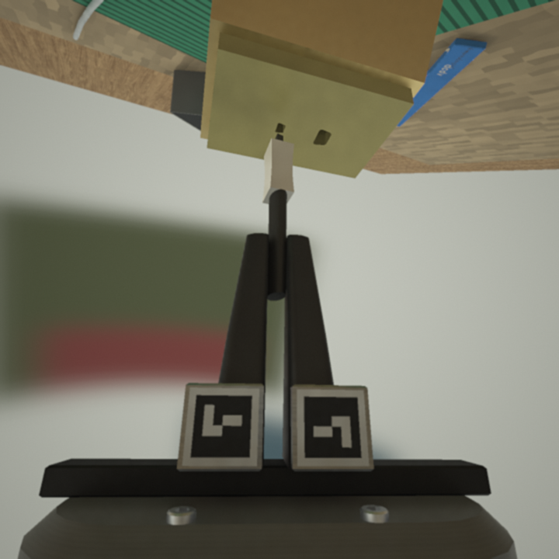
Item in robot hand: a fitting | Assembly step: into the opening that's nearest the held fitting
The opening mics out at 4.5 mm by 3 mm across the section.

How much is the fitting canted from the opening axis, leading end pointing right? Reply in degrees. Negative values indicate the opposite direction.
0

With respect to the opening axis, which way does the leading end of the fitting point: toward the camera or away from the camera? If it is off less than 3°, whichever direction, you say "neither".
neither

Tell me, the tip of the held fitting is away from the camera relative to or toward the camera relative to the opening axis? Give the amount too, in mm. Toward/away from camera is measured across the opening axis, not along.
toward, 2.3 mm
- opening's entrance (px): (280, 128)
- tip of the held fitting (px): (278, 138)
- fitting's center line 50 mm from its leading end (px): (276, 272)
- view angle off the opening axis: 45°
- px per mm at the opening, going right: 2.8
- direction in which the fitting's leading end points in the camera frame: [0.01, -0.94, 0.35]
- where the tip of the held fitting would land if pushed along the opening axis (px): (279, 123)
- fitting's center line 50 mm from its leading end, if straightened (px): (276, 272)
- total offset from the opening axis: 2.4 mm
